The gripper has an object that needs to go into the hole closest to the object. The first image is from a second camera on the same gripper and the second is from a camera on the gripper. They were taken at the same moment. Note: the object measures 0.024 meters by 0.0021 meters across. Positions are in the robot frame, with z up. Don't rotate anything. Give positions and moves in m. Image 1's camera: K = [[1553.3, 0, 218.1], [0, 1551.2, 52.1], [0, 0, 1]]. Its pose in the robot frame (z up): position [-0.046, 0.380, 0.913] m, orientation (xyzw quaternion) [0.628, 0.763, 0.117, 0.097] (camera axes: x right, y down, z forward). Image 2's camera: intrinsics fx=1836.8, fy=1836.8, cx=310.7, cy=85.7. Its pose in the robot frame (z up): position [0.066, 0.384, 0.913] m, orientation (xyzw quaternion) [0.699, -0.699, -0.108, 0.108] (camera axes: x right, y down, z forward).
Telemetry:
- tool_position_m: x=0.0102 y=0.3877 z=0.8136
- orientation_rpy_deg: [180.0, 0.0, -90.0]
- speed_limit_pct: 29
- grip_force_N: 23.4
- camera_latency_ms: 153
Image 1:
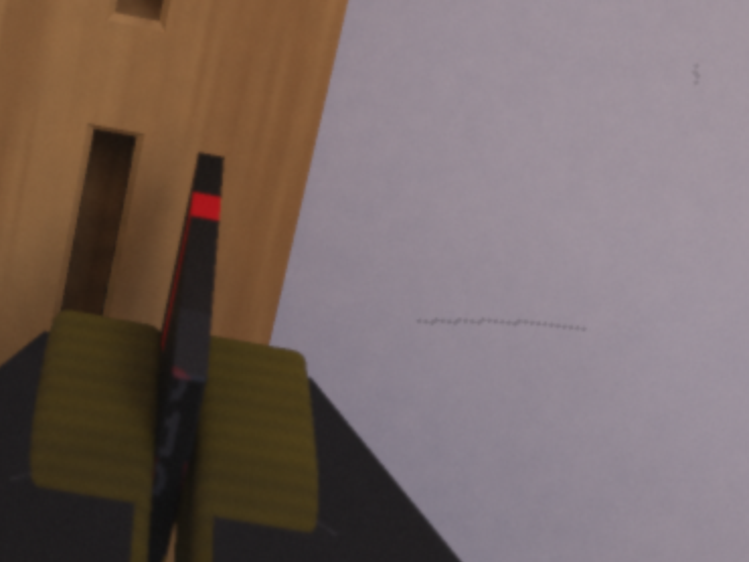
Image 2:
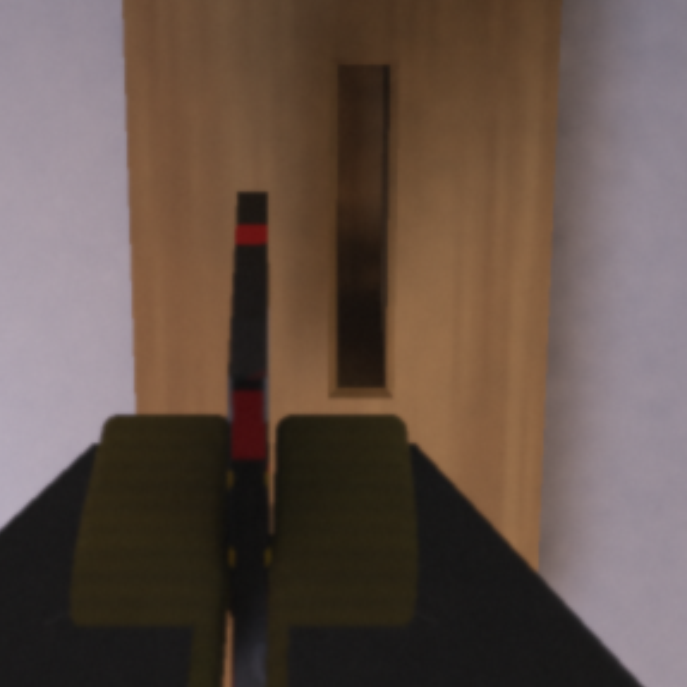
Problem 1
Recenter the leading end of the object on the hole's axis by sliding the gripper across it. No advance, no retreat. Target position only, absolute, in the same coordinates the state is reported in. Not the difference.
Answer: x=0.0152 y=0.3800 z=0.8136
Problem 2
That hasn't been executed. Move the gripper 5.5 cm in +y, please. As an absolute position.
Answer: x=0.0102 y=0.4427 z=0.8136
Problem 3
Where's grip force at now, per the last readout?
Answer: 23.4 N
